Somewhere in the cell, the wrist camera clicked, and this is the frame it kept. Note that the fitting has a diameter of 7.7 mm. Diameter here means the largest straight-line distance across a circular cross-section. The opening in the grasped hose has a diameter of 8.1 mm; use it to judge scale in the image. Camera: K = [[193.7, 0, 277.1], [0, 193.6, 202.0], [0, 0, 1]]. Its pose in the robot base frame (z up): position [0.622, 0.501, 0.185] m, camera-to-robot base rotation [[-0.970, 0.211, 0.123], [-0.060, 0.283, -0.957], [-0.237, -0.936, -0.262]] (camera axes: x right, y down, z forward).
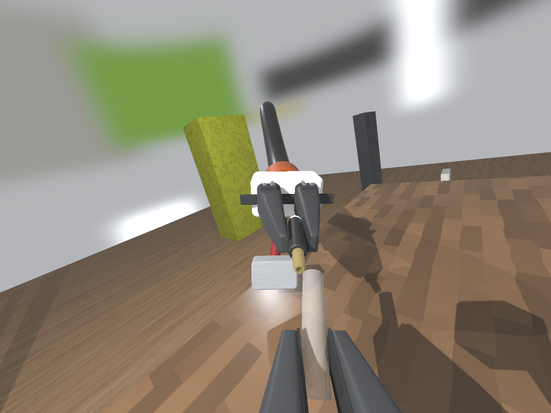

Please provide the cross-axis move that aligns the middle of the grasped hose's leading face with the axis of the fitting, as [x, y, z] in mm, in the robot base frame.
[6.8, 0.2, 3.0]
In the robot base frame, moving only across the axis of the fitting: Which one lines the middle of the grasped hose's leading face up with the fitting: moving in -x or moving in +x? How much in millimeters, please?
7 mm +x
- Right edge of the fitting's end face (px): (304, 269)
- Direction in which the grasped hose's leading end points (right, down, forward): [0.11, -0.65, 0.75]
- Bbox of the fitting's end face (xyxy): [294, 265, 304, 273]
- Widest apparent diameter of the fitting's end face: 11 px
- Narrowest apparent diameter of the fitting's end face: 8 px
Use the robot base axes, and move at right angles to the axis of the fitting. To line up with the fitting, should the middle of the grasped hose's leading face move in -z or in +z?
+z
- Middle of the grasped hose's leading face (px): (312, 274)
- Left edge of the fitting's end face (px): (294, 270)
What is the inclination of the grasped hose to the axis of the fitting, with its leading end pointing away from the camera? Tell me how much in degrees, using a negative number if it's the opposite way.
-19
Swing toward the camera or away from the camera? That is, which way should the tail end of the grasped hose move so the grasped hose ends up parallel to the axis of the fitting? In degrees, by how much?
19° toward
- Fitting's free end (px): (299, 269)
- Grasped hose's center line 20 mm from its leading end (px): (313, 312)
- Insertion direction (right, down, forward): [0.04, -0.35, 0.93]
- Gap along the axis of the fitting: 2 mm
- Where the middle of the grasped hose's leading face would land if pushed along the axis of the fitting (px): (312, 271)
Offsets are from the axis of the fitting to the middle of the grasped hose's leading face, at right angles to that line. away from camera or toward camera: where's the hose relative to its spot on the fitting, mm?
away from camera, 2 mm
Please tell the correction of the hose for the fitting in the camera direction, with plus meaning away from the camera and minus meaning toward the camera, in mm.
-2 mm
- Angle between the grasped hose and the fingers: 24°
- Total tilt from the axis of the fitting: 21°
